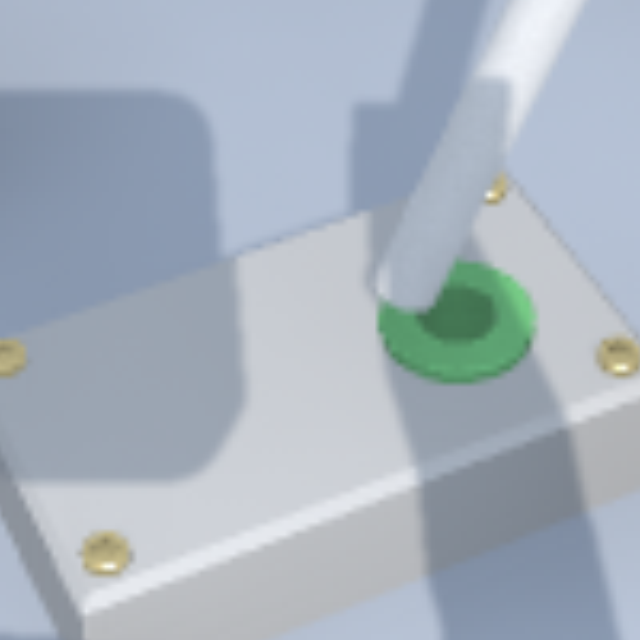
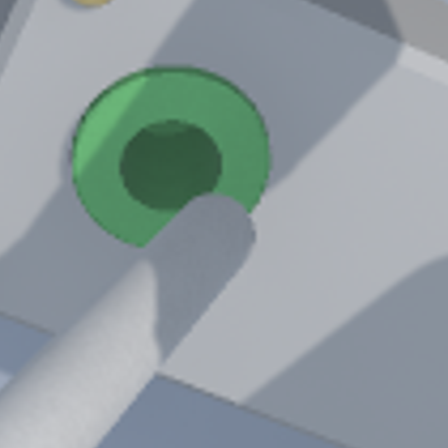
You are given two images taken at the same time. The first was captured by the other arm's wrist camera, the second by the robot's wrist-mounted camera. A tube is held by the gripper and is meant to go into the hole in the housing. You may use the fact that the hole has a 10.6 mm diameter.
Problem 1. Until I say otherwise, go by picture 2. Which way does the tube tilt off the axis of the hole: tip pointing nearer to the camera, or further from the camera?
Further
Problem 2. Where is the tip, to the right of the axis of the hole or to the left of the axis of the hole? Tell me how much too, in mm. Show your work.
Tip at (214, 234), hole at (170, 166)
Gap along the axis ≈ 5.0 mm
Pushed straight in, it lands at (212, 210)
Its miss has a component of 38.2 px to the right
Scale that way ≈ 9.67 px/mm
Offset = 38.2 / 9.67 = 4.0 mm
Answer: Right, 4.0 mm
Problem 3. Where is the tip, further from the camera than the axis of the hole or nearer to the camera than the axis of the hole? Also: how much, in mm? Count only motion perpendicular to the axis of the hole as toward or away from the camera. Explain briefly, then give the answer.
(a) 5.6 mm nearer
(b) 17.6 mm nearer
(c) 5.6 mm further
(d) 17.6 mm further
Picture 2: tip at (214, 234), hole at (170, 166)
Picture 1: tip at (404, 288), hole at (457, 313)
Let g be the gap along the axis, d the offset away from picture 2's camera, and s the offset to the right in picture 2
s ≈ 4.0 mm
In picture 2 it looks 7.2 mm out along the axis: 0.46 g + 0.89 d - 0.02 s = 7.2
In picture 1 it looks 3.1 mm out along the axis: 0.7 g + 0.37 d - 0.62 s = 3.1
Solving: g = 5.0 mm, d = 5.6 mm
Answer: c
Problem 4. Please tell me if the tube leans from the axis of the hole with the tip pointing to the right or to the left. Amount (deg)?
Right, 15°
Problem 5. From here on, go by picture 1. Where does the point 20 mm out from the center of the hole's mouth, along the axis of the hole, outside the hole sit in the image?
(458, 202)
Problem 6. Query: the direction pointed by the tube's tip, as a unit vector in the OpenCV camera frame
[-0.33, 0.78, 0.54]
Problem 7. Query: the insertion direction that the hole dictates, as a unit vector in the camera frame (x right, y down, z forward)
[0.03, 0.78, 0.62]
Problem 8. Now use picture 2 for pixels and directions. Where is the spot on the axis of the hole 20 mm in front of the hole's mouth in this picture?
(176, 264)
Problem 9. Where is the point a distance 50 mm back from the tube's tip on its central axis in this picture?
(67, 397)
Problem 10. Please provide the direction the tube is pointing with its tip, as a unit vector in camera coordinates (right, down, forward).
[0.33, -0.35, 0.88]
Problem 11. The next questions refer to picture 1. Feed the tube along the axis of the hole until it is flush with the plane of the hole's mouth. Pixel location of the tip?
(404, 315)
